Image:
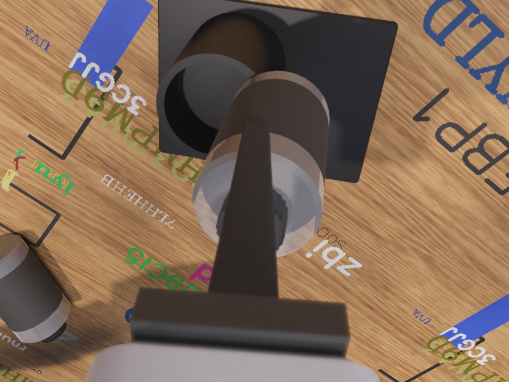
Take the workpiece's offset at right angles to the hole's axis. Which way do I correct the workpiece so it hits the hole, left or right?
left
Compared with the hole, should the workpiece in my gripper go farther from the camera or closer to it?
It should go farther from the camera.
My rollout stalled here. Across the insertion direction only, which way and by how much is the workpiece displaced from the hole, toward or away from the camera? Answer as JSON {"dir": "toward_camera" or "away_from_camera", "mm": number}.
{"dir": "toward_camera", "mm": 9.9}
